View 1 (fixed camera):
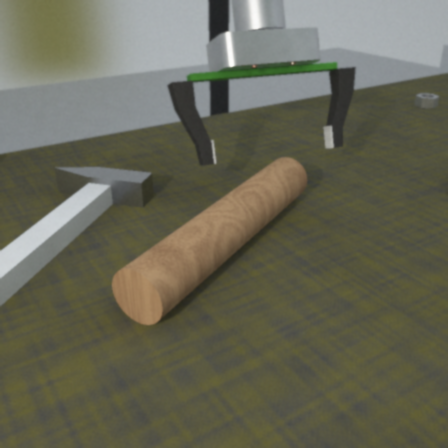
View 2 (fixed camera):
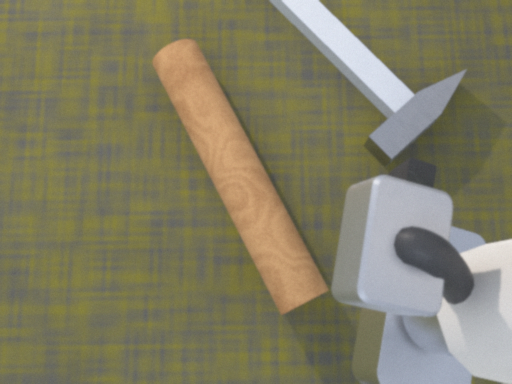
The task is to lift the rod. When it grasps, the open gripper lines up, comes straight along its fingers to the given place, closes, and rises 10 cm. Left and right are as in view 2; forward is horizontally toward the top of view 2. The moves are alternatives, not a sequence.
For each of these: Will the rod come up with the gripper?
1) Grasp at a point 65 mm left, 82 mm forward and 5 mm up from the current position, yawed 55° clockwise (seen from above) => No
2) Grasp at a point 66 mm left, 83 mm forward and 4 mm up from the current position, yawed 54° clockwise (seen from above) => No
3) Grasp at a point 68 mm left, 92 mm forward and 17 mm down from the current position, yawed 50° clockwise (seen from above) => Yes
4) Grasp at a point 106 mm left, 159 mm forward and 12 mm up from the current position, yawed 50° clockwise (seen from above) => No
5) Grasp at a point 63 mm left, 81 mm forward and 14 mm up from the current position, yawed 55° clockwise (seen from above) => No
